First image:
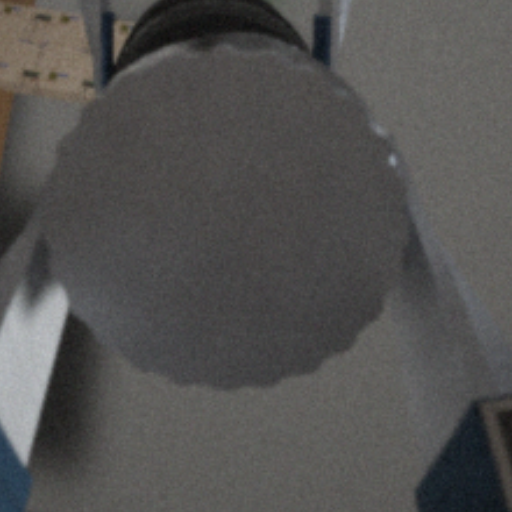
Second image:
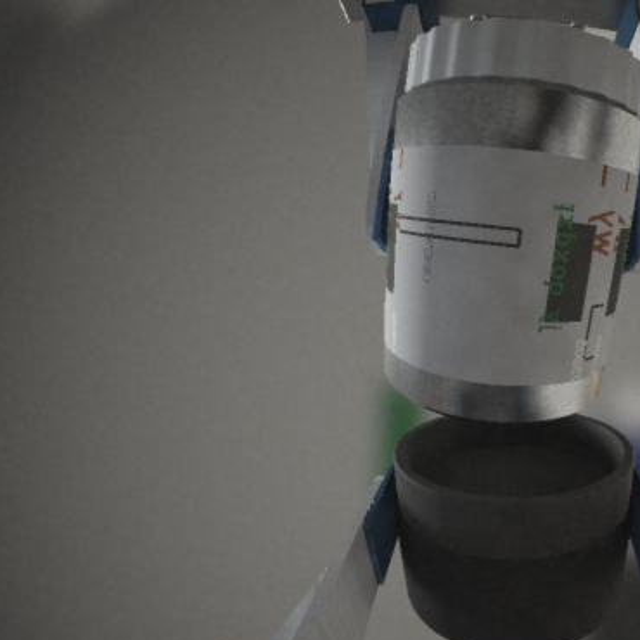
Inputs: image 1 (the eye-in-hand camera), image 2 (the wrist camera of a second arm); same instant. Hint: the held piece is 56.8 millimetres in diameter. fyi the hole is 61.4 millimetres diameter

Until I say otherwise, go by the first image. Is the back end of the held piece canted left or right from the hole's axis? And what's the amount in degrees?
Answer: left, 5°
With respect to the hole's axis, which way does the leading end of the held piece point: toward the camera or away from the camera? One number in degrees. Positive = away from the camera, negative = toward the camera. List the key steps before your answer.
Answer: Leading end at (240, 135)
50 mm back along its center line: (232, 181)
If it were straight, that would be at (260, 222)
The difference has a component of 42.3 px toward the camera
At about 4.5 px/mm, that's 42.3 / 4.5 = 9.4 mm
Its back end leans asin(9.4 / 50) = 11° that way, so its leading end points away from the camera
Final answer: 11
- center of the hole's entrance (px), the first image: (216, 112)
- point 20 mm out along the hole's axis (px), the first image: (219, 135)
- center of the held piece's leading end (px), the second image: (492, 374)
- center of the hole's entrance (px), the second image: (513, 443)
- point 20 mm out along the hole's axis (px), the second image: (513, 373)
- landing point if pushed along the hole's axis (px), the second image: (493, 442)
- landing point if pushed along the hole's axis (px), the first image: (235, 113)
